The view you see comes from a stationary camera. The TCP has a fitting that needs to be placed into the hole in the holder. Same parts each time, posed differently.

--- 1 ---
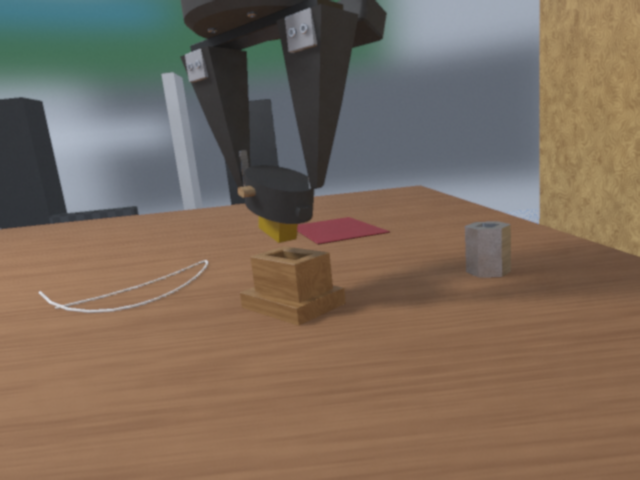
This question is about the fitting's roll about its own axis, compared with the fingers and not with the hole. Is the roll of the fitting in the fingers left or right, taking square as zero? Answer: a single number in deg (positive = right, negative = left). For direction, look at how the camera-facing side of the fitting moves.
-16.3

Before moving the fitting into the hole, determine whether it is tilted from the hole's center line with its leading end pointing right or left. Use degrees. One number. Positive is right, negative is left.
-8.2

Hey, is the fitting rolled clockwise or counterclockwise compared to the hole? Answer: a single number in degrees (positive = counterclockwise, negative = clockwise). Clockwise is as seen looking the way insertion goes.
-10.6

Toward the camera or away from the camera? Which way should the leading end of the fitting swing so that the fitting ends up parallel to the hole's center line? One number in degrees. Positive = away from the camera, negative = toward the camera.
-13.6

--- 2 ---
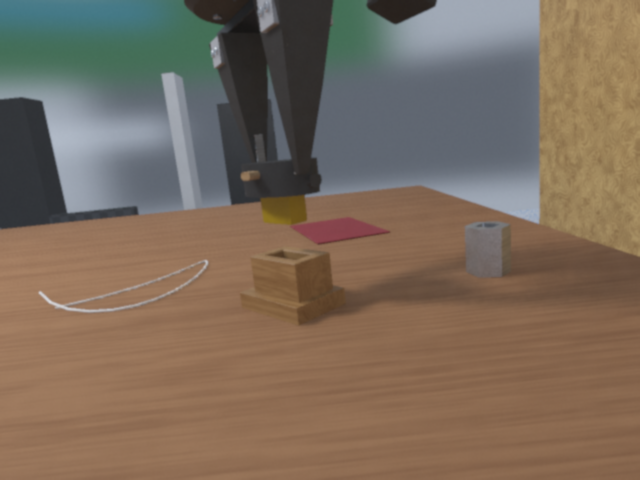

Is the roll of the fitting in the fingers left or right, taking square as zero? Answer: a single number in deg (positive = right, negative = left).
16.7

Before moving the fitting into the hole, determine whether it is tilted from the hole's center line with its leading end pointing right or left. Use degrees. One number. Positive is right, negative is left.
-0.1

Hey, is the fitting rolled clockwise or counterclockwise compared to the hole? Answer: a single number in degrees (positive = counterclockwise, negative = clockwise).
0.0

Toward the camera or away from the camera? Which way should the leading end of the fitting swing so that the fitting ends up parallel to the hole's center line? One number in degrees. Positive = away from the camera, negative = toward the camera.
0.1

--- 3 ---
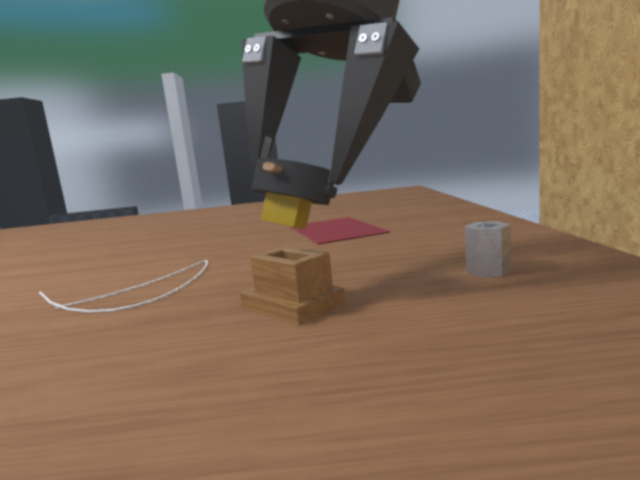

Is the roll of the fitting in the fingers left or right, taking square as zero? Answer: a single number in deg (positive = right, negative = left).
1.4

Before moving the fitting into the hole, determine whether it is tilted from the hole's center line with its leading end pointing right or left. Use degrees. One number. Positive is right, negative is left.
-19.4

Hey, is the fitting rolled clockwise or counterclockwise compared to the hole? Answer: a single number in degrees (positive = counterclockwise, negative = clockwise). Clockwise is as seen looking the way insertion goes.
10.7

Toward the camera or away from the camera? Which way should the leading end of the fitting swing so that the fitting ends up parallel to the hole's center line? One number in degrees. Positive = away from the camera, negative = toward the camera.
10.3

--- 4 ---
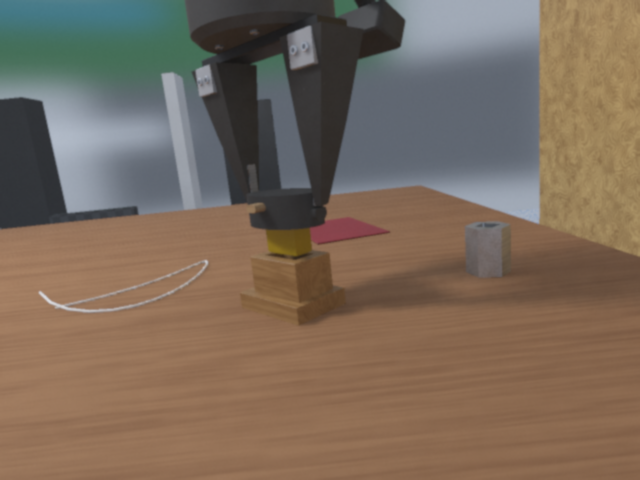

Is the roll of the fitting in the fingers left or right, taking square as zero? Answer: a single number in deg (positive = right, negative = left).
0.0

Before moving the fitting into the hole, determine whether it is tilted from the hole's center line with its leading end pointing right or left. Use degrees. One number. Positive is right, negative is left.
0.0

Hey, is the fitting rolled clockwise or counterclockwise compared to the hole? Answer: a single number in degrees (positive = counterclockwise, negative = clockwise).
0.0

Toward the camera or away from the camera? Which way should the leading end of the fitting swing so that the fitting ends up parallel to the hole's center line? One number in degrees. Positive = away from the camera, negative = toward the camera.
0.0

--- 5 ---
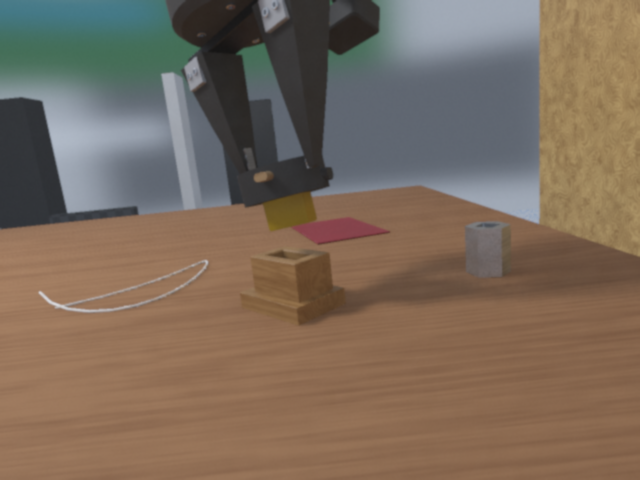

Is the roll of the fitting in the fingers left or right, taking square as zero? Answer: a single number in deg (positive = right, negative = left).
23.4

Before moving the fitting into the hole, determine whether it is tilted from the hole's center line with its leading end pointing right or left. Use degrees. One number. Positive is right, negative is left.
7.2

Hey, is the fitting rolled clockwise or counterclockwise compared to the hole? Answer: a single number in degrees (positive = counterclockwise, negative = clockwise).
23.4

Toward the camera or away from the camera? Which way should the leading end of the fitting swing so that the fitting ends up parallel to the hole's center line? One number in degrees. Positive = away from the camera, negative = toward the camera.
8.4

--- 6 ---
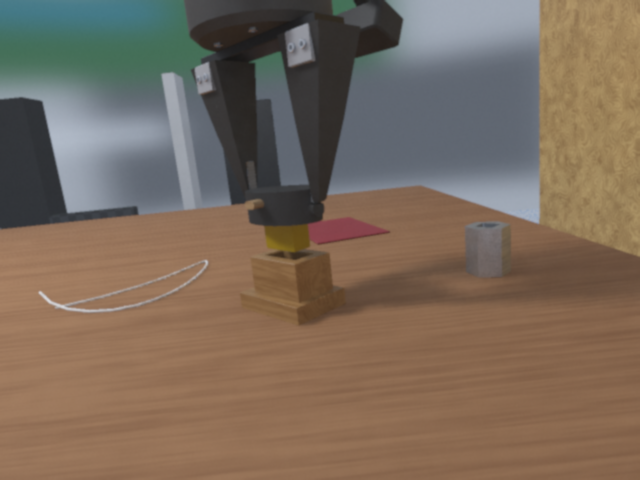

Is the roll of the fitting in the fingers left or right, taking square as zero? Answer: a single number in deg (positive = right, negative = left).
0.0

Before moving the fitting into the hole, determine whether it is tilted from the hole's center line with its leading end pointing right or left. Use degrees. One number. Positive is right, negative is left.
0.0

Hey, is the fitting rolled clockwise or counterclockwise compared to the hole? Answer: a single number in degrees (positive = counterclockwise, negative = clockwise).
0.0

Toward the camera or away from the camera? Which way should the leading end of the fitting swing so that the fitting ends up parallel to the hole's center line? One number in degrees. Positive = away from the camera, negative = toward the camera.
0.0

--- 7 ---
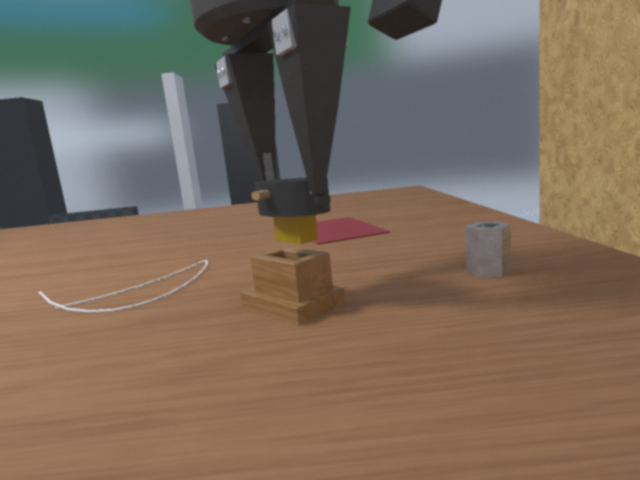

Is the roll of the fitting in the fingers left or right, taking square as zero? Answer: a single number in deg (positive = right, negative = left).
8.1

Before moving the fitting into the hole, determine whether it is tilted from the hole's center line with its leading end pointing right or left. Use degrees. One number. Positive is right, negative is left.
-0.3

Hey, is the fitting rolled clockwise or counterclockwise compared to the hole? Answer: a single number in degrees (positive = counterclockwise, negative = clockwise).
-6.3

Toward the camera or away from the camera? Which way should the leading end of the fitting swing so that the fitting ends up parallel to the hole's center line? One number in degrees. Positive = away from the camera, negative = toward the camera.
1.3
